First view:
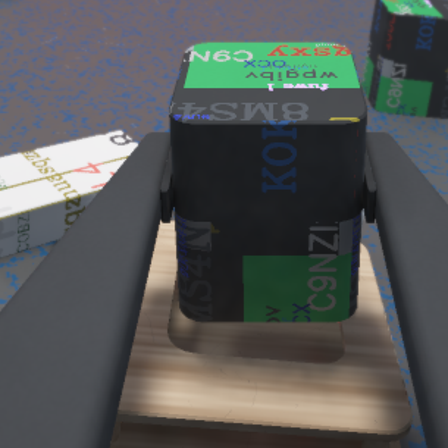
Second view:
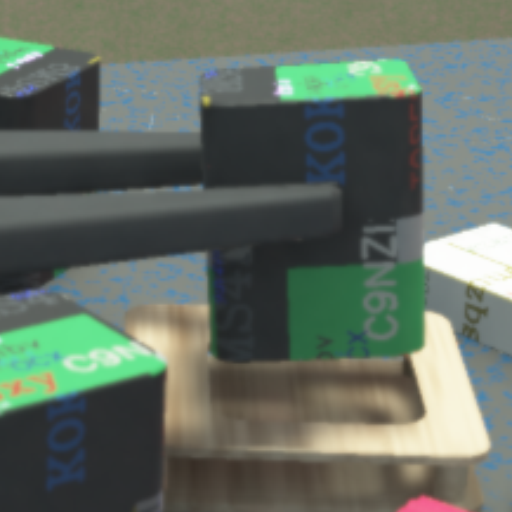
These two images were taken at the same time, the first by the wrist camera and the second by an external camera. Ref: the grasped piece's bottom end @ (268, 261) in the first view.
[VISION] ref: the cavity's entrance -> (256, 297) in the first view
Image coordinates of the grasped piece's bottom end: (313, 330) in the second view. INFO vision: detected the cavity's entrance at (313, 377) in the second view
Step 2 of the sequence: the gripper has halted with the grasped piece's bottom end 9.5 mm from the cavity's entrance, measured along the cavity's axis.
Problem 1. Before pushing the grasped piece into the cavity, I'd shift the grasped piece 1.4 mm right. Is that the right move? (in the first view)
No. That move goes the wrong way. Swing the grasped piece's top 7° right and 5° to the far side, pivoting on its bottom. Move the grasped piece 1.4 mm left. Then guide it straight in.
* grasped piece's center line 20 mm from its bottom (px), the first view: (268, 181)
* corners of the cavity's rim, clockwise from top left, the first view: (181, 241), (329, 255), (349, 366), (164, 350)
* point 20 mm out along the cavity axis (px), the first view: (267, 216)
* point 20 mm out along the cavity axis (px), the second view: (320, 271)
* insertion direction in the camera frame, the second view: [0.01, 0.91, 0.40]
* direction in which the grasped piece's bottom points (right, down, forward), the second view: [0.08, 0.96, 0.28]
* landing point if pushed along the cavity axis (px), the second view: (310, 381)
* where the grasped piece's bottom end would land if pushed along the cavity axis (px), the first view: (262, 299)
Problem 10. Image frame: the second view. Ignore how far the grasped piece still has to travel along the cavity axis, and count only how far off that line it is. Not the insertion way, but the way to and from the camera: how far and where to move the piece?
1.4 mm farther from the camera
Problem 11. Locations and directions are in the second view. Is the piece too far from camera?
No
